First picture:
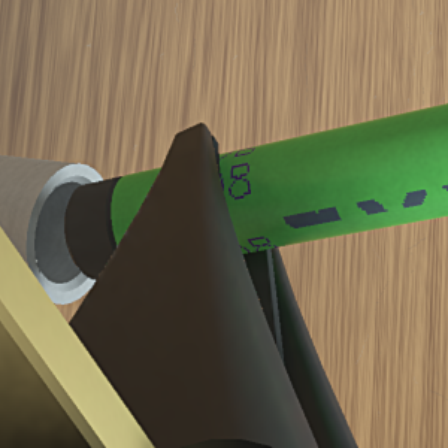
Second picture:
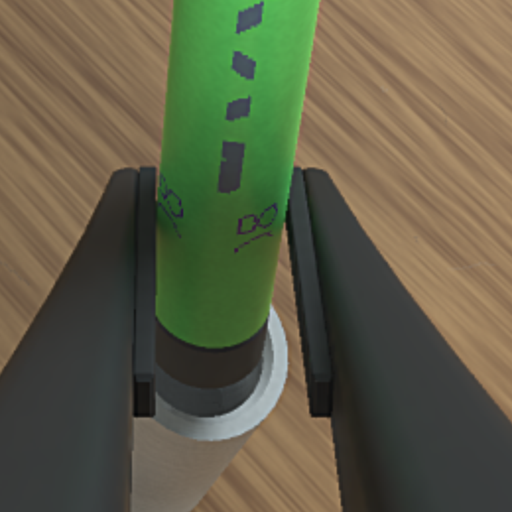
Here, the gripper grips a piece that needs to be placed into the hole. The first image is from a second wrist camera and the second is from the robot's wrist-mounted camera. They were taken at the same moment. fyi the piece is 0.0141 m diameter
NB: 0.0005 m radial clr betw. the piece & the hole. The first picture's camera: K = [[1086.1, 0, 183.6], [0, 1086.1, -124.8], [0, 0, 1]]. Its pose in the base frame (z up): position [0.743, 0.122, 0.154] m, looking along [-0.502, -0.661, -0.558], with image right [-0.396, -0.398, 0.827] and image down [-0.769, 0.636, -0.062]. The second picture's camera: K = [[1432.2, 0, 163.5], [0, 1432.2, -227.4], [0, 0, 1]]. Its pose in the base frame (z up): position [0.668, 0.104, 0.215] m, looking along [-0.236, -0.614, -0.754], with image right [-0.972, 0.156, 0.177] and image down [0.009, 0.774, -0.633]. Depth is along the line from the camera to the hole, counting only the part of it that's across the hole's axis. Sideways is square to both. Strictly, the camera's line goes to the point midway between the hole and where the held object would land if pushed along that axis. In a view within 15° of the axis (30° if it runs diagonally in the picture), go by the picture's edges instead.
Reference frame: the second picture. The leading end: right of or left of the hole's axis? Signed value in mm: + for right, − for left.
0
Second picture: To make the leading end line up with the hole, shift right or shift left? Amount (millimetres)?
0 mm
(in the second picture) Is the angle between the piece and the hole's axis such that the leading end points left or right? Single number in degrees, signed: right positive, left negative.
14
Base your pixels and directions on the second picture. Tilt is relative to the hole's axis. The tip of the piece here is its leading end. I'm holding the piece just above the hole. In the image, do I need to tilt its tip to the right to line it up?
No
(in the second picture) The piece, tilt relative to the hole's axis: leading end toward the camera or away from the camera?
Toward
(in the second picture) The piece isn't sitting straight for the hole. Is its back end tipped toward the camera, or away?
Away
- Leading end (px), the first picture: (86, 232)
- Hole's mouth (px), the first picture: (71, 232)
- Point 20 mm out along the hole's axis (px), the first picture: (178, 249)
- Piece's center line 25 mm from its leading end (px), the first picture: (232, 202)
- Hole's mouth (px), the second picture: (204, 348)
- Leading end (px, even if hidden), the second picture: (204, 339)
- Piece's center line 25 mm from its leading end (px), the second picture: (221, 200)
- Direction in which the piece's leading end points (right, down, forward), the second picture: [-0.06, 0.83, 0.56]
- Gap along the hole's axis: 3 mm
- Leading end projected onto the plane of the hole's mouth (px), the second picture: (199, 348)
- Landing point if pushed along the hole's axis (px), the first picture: (70, 230)
